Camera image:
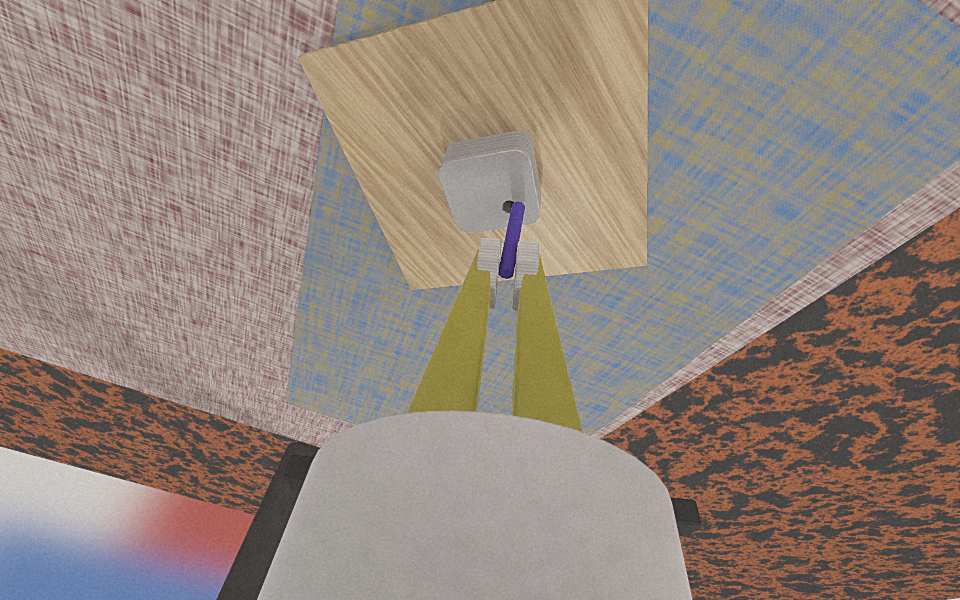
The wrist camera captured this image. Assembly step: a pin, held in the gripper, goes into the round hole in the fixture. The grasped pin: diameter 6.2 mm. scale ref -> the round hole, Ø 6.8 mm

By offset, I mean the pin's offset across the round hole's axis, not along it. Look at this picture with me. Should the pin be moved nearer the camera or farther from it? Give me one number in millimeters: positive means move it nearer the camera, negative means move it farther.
-2.7 mm
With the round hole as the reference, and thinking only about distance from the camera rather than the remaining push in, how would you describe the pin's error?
Closer to the camera than the target
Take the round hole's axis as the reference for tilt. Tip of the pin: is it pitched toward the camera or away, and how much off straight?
Toward, 3°
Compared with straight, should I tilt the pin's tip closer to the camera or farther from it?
Farther from the camera.
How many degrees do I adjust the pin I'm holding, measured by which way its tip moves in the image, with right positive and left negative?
-2°
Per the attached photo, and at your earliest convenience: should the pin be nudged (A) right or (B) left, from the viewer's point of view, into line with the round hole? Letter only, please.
B
